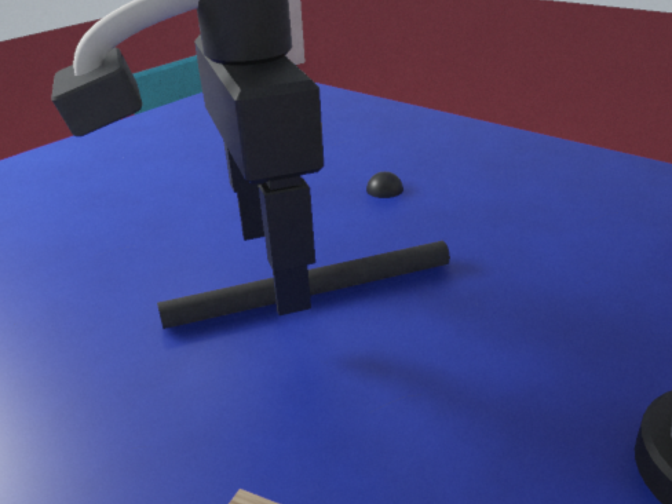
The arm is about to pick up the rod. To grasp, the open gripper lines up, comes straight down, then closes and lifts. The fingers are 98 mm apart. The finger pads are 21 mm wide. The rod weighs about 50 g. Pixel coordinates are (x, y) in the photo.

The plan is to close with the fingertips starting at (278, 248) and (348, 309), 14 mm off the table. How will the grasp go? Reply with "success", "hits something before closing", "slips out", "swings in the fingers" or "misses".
slips out
